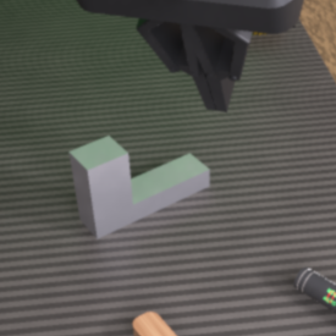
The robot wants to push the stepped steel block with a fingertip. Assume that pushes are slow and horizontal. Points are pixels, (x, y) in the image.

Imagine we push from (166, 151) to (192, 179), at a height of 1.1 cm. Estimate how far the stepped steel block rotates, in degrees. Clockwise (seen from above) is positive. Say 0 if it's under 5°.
33
